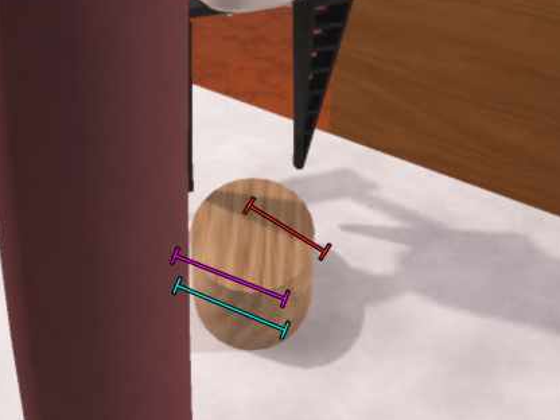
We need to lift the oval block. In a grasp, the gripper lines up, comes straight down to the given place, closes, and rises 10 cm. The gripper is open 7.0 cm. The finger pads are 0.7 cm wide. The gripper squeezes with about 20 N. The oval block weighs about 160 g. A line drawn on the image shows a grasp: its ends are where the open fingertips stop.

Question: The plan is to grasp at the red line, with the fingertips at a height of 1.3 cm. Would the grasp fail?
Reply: Yes
